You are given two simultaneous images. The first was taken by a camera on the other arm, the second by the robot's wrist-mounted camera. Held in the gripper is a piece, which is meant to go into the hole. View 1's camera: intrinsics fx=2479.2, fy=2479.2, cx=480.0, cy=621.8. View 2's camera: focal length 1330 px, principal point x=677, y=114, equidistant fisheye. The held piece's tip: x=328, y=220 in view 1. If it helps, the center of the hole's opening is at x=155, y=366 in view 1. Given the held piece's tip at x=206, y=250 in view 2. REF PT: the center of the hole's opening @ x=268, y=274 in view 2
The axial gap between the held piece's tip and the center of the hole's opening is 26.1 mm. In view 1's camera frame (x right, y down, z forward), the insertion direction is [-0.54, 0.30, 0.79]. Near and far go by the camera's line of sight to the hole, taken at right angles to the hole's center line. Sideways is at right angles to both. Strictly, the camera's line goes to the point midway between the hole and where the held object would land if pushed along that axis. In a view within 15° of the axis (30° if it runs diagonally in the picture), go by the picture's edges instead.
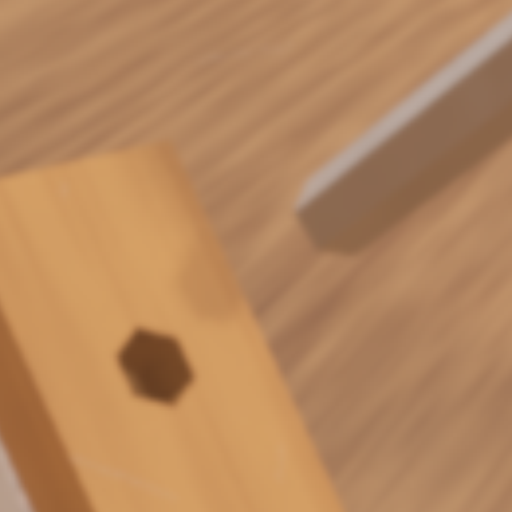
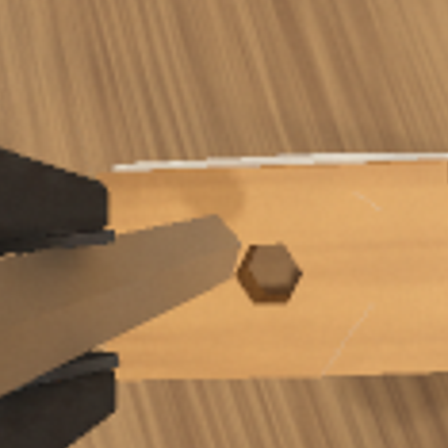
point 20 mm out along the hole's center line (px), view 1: x=254, y=282
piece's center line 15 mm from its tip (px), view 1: x=422, y=146
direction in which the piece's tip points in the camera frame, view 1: [-0.58, 0.29, 0.76]
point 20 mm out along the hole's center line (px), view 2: x=238, y=296
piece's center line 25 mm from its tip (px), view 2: x=150, y=269
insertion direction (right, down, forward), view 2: [-0.14, 0.00, 0.99]
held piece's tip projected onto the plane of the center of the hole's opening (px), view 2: x=250, y=228
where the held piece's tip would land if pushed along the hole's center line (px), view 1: x=194, y=334
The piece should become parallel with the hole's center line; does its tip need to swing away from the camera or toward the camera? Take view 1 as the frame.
away
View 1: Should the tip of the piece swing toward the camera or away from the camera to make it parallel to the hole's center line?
away
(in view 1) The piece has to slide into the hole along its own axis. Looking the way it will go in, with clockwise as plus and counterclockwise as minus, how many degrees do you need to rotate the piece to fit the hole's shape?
+9.7°
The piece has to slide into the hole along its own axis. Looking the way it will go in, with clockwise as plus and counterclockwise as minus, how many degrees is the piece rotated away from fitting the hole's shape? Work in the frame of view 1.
-9.7°
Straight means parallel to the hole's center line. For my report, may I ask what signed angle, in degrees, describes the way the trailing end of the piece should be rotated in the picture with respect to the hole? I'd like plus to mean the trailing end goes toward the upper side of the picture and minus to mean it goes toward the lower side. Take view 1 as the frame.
+1.6°
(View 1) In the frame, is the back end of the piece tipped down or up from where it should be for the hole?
down
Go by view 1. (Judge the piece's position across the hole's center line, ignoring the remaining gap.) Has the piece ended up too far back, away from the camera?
Yes
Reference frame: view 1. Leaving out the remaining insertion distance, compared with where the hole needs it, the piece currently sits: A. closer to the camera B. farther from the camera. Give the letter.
B
